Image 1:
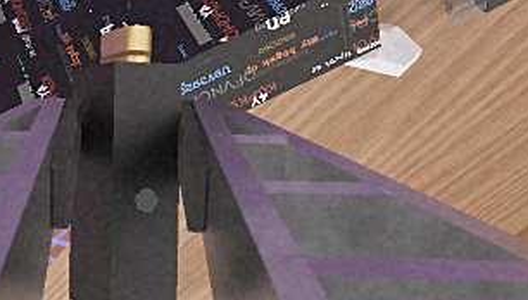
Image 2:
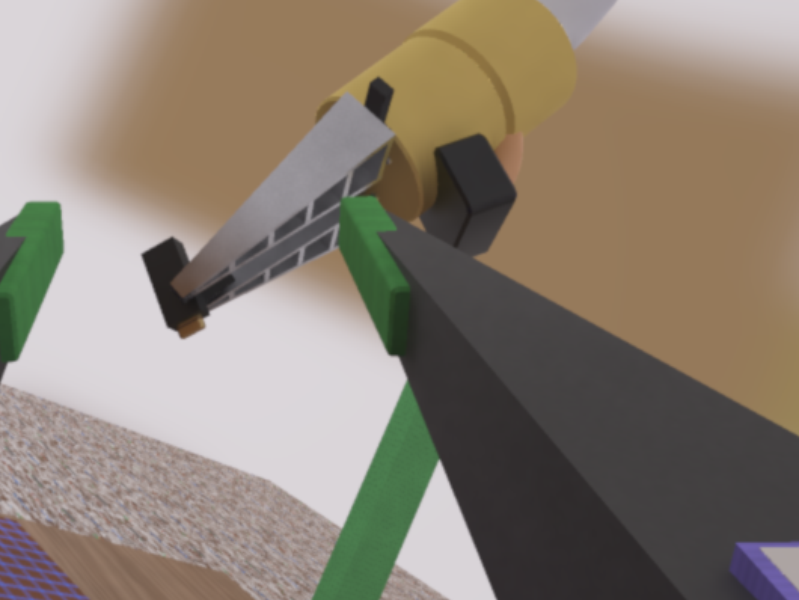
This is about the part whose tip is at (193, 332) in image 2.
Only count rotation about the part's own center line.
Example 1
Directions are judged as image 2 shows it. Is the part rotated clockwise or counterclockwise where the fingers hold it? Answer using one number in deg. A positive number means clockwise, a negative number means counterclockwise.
-24
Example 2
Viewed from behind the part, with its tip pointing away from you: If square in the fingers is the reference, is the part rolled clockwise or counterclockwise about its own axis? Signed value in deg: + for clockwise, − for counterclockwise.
24
